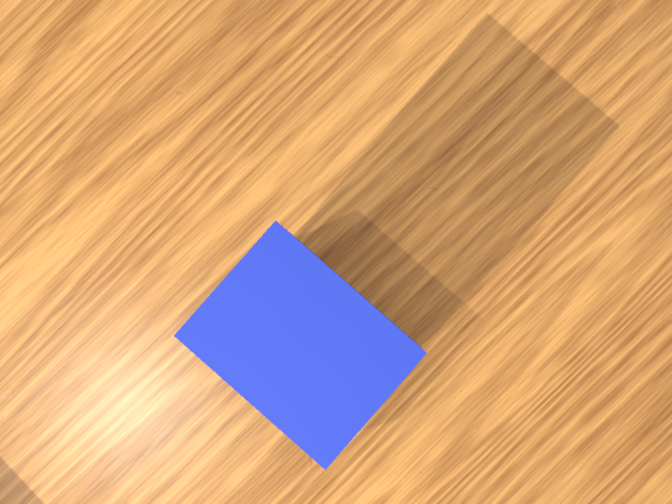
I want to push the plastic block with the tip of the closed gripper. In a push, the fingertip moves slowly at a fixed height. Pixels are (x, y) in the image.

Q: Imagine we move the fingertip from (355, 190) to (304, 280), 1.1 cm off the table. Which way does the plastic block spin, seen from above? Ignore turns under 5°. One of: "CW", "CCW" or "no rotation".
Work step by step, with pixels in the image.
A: In the image, it goes mostly down.
The center of mass is at (309, 340). Projected to the push's height, it's at (313, 338).
The push's line passes left of the center of mass.
Pushing down, left of the center of mass, turns it counterclockwise.
Answer: CCW
